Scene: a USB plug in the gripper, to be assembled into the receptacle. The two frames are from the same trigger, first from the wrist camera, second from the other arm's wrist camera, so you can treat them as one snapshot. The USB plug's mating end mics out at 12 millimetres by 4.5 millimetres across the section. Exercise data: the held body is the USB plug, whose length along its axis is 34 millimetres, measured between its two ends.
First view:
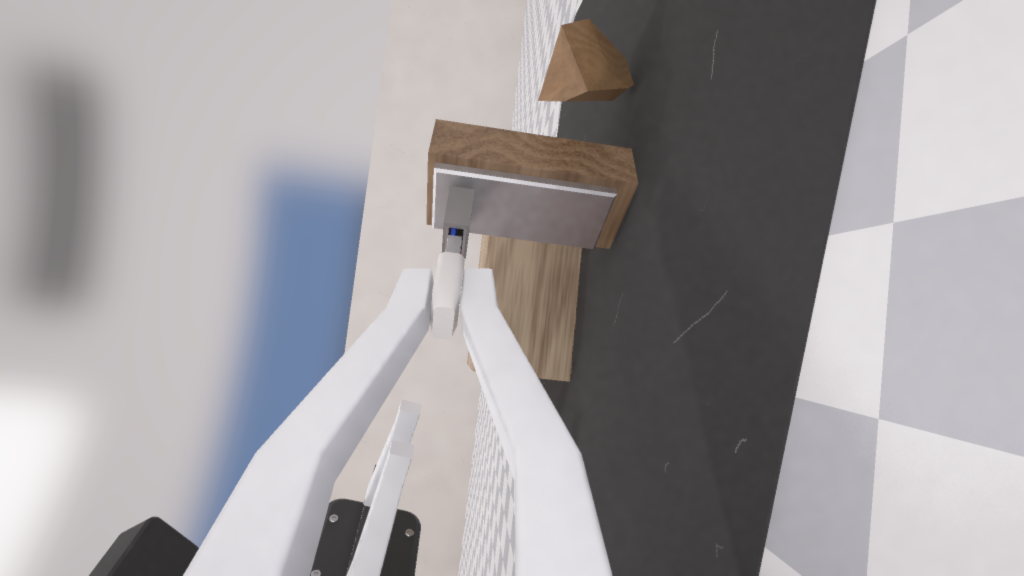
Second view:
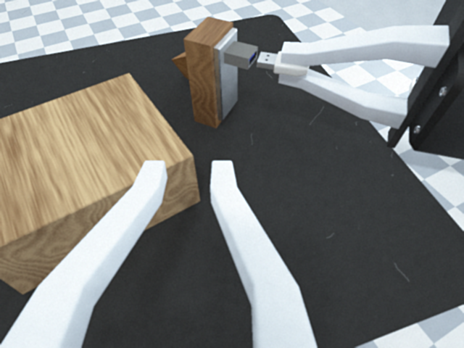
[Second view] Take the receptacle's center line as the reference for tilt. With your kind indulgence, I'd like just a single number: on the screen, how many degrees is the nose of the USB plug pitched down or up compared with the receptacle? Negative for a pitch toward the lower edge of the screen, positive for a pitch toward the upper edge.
-6°
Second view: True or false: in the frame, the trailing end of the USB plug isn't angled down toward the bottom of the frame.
True
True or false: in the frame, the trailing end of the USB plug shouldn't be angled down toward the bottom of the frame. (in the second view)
False
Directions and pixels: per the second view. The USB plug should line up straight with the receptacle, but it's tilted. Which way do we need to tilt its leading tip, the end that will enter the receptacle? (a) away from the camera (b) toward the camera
a
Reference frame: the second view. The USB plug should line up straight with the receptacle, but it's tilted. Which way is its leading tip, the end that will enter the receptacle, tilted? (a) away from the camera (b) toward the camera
b
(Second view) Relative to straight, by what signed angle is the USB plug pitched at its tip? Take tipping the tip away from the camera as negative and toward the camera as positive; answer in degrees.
+9°
